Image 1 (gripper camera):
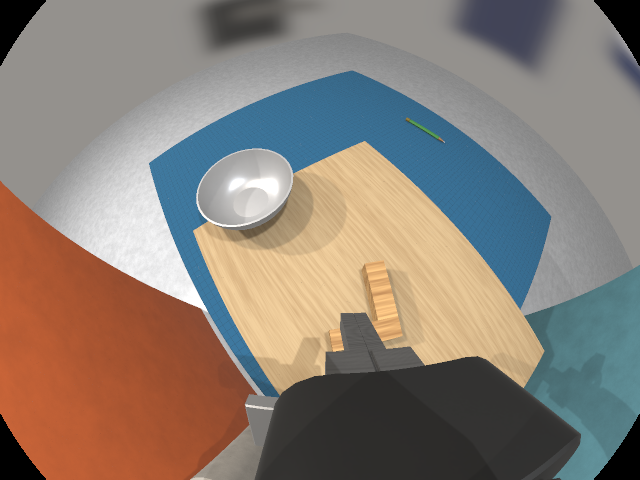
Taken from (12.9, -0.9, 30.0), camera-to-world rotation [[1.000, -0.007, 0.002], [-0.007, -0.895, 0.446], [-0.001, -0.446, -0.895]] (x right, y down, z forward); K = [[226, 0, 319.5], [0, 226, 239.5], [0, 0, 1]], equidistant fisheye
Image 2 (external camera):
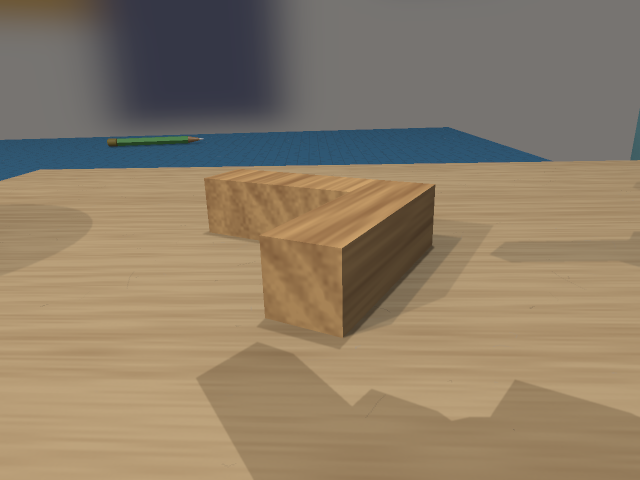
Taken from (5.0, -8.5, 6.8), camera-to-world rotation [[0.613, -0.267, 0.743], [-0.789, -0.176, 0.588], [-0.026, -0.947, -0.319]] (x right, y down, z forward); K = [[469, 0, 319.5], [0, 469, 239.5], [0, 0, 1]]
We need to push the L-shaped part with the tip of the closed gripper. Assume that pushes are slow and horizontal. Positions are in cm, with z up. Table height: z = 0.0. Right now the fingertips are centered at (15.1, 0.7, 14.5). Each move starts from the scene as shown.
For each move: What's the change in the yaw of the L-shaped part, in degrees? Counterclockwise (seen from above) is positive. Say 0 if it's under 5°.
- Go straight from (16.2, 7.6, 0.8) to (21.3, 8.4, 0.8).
-26
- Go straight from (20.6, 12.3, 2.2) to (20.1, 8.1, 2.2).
0
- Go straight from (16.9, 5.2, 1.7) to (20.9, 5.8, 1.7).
-20
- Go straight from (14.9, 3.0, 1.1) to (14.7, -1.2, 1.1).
28
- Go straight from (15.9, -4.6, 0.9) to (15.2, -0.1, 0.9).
-15
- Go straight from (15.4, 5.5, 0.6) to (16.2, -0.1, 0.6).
26
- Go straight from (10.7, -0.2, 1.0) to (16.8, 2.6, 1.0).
0
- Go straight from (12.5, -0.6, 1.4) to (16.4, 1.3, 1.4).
0
